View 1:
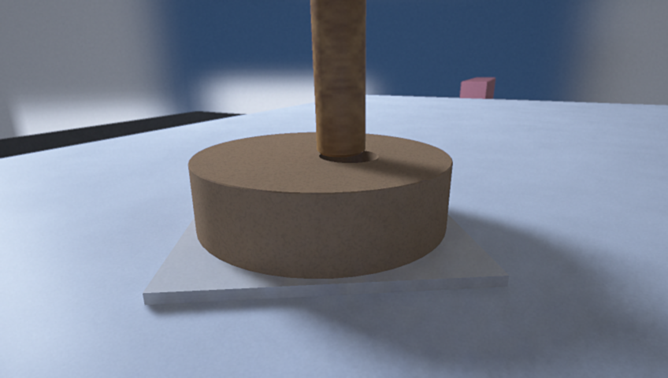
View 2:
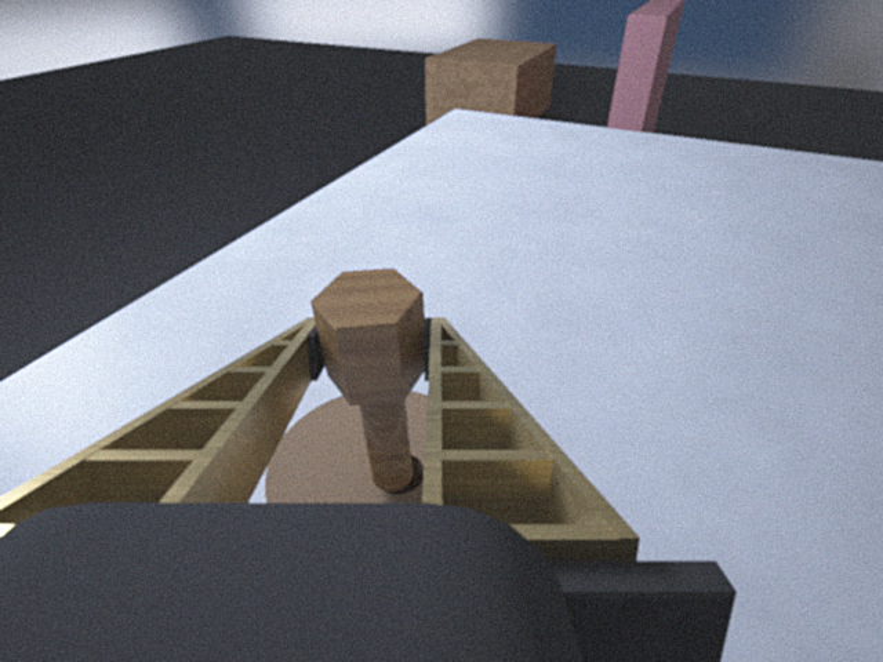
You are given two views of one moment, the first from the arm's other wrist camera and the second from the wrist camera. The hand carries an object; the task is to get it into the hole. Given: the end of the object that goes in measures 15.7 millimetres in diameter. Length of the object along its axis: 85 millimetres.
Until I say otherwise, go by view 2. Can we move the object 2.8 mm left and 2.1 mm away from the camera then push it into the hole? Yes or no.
No. That move goes the wrong way. Tilt the object's upper end 2.4° away from the camera, pivoting on its bottom. Move the object 2.8 mm right and 2.1 mm away from the camera. Then guide it straight in.
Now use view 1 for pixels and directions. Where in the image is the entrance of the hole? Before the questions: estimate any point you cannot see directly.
(348, 155)
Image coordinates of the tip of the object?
(341, 151)
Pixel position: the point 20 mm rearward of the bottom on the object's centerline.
(339, 87)
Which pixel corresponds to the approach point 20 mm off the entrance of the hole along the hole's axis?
(349, 93)
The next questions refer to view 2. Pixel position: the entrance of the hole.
(399, 472)
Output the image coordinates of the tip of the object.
(392, 474)
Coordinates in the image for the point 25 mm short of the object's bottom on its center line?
(386, 432)
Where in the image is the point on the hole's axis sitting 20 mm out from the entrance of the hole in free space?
(396, 438)
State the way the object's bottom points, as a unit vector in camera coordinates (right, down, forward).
[0.03, 0.77, 0.63]
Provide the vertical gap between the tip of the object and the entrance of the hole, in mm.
2.0
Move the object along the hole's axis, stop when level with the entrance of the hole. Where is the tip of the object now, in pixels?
(392, 477)
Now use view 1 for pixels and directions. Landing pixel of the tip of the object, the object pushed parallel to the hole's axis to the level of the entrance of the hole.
(341, 157)
